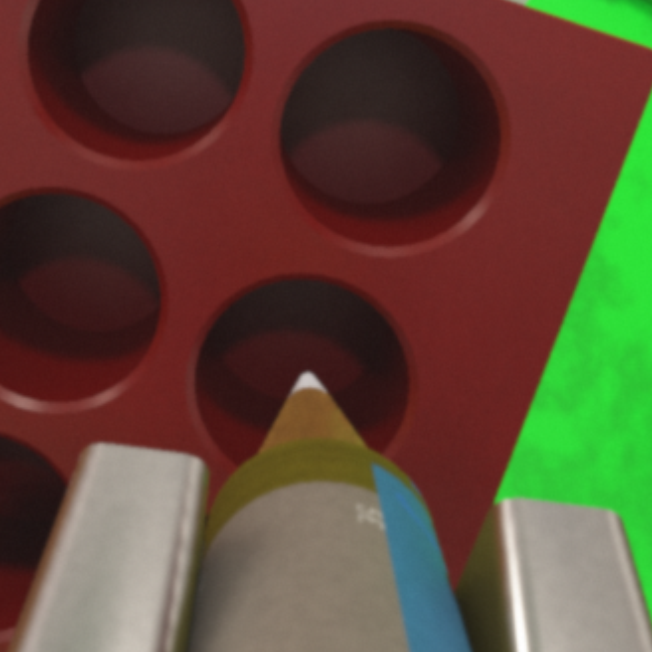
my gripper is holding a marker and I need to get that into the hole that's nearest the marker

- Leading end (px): (307, 380)
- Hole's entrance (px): (301, 387)
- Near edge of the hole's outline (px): (294, 281)
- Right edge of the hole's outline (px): (410, 381)
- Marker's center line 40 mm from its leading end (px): (321, 575)
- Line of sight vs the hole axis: 19°
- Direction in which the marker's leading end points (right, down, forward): [0.06, -0.10, 0.99]
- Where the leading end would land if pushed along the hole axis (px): (305, 354)
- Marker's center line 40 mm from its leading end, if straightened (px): (323, 574)
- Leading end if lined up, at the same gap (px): (303, 416)
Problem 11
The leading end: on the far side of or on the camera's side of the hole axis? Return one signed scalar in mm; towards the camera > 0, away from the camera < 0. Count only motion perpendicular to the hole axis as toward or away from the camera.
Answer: 4
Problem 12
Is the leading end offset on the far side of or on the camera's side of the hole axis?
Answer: Camera's side
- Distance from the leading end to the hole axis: 4 mm
